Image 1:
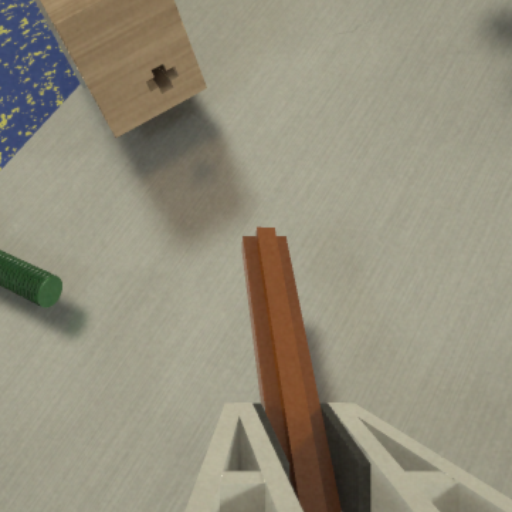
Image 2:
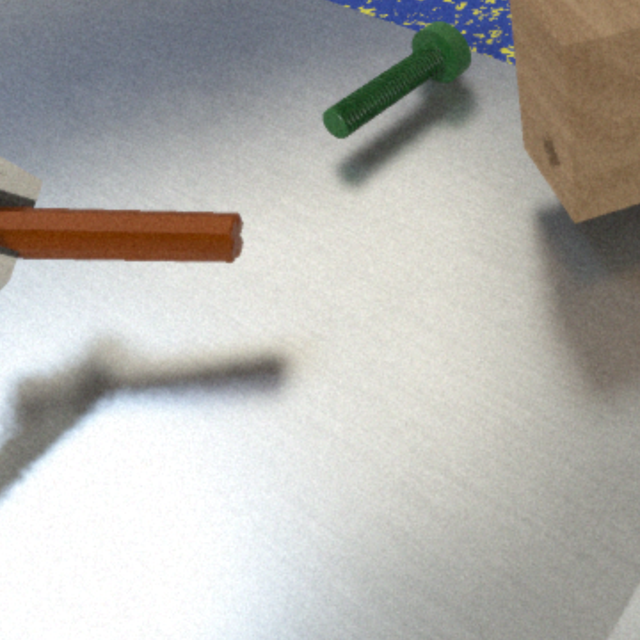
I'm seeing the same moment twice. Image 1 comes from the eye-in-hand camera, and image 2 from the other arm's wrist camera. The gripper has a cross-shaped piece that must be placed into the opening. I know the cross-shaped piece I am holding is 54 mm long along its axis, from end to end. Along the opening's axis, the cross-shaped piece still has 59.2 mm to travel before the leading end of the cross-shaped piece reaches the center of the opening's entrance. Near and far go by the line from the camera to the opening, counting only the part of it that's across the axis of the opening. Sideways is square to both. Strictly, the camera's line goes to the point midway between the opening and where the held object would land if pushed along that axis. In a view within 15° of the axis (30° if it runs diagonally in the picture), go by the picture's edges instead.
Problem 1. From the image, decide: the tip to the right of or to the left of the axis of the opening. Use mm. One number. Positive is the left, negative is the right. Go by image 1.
2.8
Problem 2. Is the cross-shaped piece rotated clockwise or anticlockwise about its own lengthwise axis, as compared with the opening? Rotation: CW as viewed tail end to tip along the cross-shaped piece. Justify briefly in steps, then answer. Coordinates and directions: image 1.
Across its tip, its midline runs from (241, 240) to (284, 241)
Matched to the opening, that would run from (242, 245) to (284, 235)
So it's rolled about 20° clockwise
Answer: clockwise
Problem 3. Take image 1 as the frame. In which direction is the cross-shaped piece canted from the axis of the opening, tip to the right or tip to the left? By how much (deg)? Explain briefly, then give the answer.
Tip at (263, 240)
30 mm back along its center line: (285, 379)
If it were straight, that would be at (353, 368)
The difference has a component of 60.7 px to the left
At about 6.26 px/mm, that's 60.7 / 6.26 = 9.7 mm
Its tail end leans asin(9.7 / 30) = 19° that way, so its tip points to the right
Answer: right, 19°
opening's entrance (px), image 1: (162, 79)
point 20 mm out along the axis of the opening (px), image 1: (193, 120)
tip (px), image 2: (237, 237)
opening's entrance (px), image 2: (551, 153)
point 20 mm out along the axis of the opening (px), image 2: (453, 180)
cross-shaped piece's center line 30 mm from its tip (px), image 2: (57, 233)
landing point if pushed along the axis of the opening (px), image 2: (546, 150)
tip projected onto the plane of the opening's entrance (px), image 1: (155, 87)
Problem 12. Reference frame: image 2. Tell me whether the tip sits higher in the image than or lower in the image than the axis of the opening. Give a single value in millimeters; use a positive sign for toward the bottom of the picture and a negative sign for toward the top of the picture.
-0.7
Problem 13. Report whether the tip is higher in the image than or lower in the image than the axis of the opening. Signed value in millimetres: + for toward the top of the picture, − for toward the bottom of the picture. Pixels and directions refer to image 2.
0.7
